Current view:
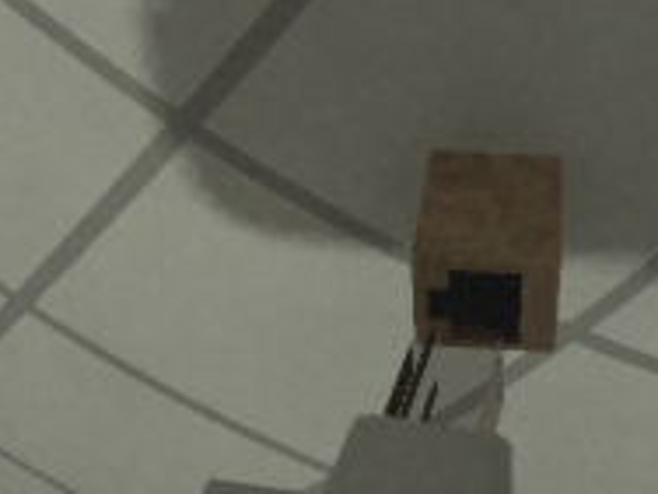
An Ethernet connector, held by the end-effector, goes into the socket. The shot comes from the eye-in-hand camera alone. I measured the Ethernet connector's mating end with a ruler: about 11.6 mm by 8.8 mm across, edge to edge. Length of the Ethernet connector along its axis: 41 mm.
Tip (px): (469, 361)
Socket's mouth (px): (484, 308)
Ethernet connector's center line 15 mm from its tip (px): (436, 470)
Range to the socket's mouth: 11.6 cm
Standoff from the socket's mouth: 7.8 mm
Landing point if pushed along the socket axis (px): (475, 307)
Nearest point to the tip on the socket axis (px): (479, 362)
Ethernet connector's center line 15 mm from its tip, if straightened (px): (456, 480)
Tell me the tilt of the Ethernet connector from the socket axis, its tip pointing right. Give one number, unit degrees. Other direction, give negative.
+6.8
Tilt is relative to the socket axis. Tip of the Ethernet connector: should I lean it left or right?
Left.
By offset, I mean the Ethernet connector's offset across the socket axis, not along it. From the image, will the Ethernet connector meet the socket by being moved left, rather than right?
No
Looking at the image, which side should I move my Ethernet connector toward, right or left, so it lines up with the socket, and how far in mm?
Right, 1.0 mm
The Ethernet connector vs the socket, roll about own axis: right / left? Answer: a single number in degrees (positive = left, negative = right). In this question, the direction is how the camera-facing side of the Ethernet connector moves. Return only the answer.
+2.1
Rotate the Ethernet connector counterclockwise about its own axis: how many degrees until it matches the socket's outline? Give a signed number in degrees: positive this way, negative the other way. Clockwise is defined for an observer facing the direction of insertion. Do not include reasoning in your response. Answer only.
-2.1
